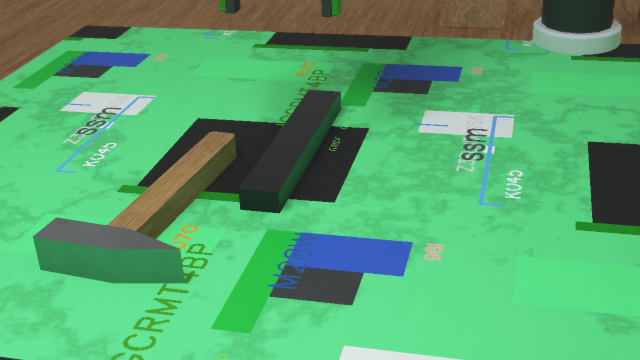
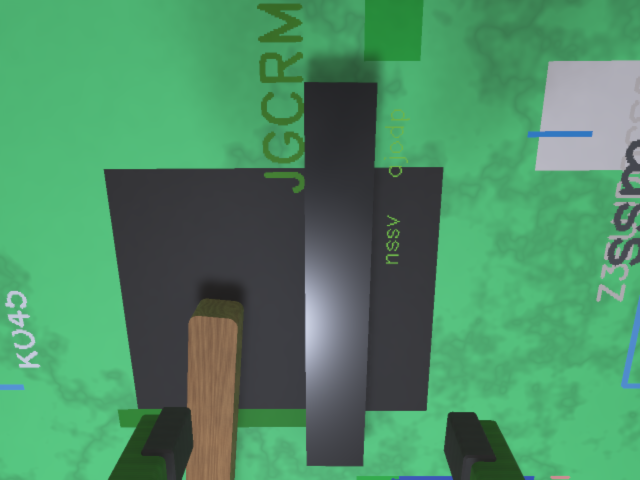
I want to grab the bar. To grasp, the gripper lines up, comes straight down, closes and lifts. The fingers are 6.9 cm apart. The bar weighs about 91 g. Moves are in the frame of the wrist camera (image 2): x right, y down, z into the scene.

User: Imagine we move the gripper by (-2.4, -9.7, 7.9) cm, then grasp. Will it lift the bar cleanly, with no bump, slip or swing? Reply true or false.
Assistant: false

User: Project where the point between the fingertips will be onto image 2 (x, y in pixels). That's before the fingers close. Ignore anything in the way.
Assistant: (263, 135)

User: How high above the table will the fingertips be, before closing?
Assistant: 1.2 cm
